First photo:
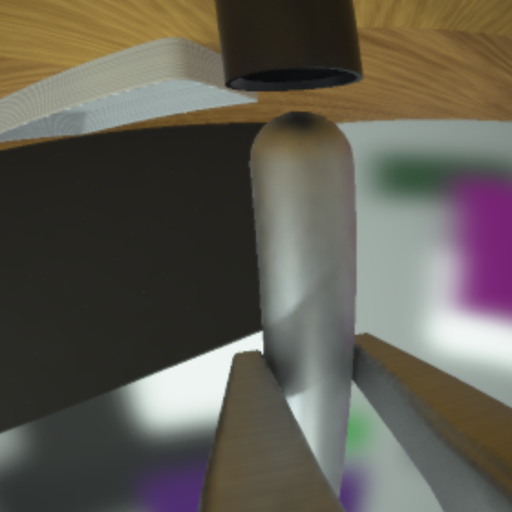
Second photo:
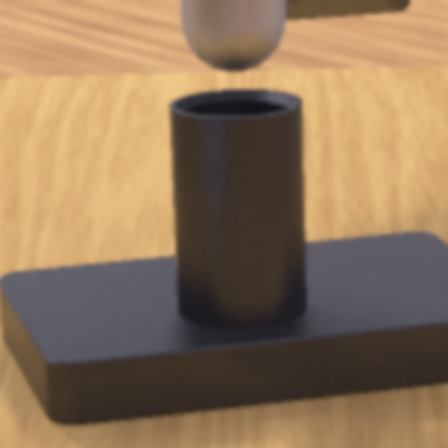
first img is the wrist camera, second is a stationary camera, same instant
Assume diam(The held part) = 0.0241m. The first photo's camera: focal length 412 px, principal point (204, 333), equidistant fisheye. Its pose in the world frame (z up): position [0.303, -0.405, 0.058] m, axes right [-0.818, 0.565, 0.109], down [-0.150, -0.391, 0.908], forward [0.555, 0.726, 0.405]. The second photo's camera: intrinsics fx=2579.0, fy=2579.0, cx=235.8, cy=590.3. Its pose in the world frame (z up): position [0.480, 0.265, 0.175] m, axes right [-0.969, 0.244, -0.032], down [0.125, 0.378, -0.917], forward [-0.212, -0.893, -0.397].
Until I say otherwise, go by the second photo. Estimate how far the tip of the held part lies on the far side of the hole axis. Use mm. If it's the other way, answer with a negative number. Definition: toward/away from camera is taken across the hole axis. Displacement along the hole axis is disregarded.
0.1
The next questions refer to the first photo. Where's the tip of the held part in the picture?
(297, 112)
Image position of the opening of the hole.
(294, 80)
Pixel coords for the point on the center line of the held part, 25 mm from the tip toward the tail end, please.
(305, 217)
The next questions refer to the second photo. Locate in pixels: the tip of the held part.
(235, 70)
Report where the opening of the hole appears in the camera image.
(235, 103)
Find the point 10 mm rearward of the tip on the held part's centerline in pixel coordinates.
(233, 27)
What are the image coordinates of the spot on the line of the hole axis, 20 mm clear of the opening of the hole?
(233, 16)
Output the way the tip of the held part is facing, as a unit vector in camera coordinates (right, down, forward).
[0.03, 0.92, 0.40]
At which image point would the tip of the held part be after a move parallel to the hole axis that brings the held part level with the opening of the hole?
(236, 102)
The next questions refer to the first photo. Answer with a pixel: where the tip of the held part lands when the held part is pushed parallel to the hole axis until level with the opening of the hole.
(294, 80)
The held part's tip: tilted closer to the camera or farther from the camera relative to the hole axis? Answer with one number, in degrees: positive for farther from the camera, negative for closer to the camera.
0
